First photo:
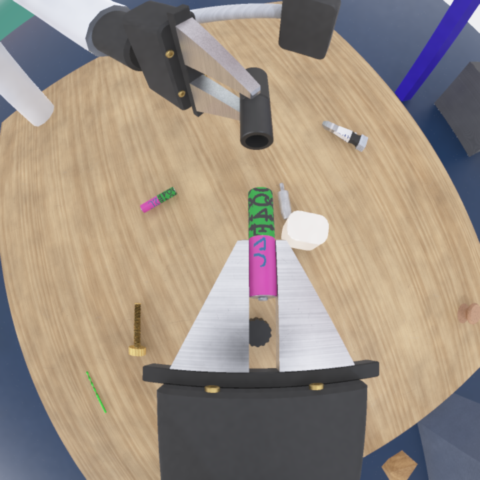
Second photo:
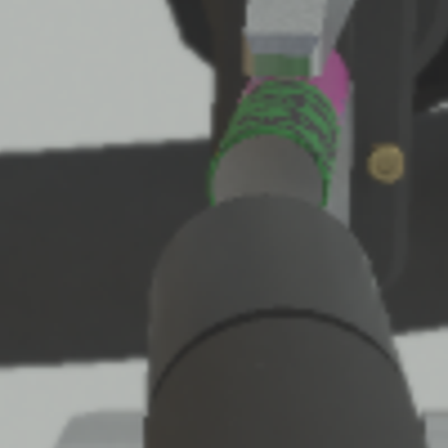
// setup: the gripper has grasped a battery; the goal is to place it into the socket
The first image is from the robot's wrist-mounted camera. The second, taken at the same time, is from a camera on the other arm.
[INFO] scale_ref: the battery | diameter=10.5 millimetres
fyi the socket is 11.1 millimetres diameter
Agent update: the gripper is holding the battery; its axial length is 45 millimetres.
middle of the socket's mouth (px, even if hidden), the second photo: (263, 300)
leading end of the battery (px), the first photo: (260, 192)
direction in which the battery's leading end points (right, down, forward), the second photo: [-0.13, 0.38, -0.92]
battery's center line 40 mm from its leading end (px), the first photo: (262, 286)
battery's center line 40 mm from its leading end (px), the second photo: (298, 90)
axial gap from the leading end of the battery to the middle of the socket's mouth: 2.8 cm
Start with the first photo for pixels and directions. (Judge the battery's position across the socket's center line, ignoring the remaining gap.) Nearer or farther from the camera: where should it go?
farther
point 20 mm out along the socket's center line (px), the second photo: (252, 218)
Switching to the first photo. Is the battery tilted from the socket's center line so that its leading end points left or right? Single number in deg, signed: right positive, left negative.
0
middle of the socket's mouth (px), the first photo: (256, 141)
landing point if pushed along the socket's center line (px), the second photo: (286, 295)
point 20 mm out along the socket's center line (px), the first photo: (258, 178)
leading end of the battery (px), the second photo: (267, 187)
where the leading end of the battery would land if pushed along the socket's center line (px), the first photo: (257, 139)
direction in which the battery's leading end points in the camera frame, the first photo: [0.00, -0.94, 0.35]
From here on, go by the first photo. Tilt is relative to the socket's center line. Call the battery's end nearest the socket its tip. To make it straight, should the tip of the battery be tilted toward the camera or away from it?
The tip should be tilted 7° toward the camera.
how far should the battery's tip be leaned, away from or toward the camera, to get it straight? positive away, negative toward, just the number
-7°
